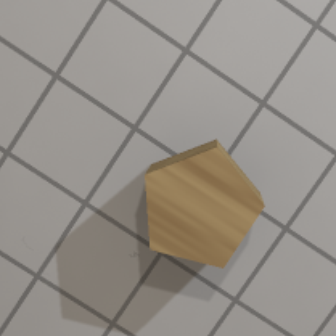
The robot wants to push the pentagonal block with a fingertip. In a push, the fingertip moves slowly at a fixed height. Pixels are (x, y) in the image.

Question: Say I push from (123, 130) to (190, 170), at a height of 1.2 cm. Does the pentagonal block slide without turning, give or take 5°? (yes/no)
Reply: no
